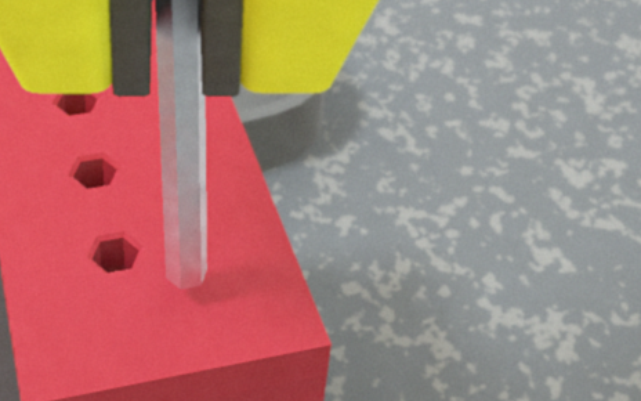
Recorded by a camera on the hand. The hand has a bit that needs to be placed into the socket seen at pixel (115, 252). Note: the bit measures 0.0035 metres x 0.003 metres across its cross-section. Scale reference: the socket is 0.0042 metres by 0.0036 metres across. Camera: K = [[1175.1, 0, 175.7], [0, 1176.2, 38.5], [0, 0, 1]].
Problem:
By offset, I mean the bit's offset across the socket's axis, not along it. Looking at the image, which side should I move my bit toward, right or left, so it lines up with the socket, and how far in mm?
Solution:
Left, 5.9 mm
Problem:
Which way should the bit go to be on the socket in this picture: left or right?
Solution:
left
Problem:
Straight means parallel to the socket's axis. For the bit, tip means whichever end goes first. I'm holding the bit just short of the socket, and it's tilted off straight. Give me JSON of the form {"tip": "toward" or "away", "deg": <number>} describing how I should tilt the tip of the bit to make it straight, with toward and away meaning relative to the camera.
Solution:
{"tip": "away", "deg": 1.8}
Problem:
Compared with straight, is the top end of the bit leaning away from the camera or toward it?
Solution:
Away
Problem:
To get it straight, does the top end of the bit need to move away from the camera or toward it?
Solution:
Toward
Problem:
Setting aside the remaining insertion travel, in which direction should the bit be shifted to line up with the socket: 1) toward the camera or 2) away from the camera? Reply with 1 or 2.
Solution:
2
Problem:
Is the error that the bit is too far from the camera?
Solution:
No
